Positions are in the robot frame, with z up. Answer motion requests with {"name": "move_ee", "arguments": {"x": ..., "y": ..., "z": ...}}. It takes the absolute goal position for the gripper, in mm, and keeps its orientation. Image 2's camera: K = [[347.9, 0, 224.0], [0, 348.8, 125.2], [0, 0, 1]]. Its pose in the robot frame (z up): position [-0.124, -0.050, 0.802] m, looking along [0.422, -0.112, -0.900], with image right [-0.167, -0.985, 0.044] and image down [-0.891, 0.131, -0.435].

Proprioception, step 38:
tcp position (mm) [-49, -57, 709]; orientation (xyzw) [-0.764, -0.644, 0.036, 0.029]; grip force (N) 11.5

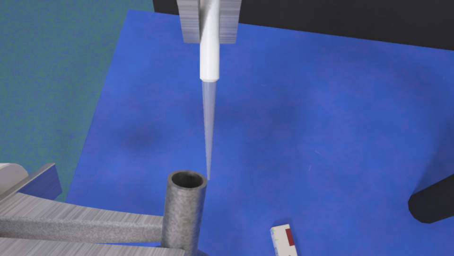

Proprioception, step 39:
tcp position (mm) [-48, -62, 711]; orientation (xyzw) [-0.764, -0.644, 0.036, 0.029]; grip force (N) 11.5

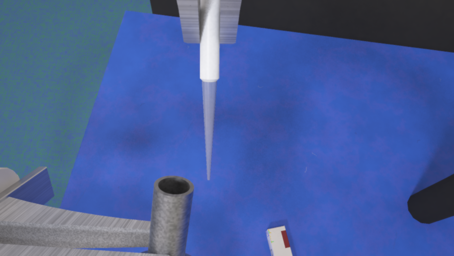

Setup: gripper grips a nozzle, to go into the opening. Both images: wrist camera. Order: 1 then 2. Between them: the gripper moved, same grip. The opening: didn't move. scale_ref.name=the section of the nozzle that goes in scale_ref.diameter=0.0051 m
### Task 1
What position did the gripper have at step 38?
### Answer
[-49, -57, 709]

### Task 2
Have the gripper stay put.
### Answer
{"name": "move_ee", "arguments": {"x": -48, "y": -62, "z": 711}}
